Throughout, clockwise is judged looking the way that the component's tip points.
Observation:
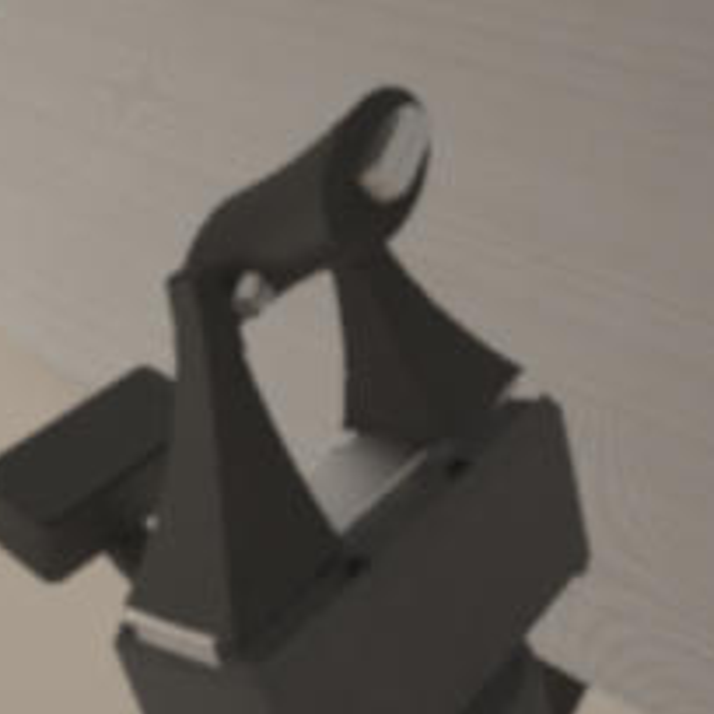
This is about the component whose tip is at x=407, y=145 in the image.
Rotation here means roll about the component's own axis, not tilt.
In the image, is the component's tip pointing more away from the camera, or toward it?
toward
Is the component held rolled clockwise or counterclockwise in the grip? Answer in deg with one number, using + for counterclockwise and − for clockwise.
-22.1
